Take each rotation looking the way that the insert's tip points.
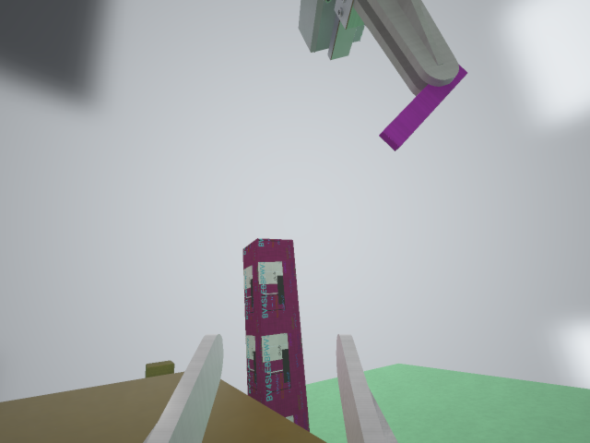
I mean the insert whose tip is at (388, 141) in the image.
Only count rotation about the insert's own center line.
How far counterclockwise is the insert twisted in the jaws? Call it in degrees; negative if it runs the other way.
8

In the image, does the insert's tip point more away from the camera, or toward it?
toward

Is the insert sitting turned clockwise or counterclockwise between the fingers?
counterclockwise
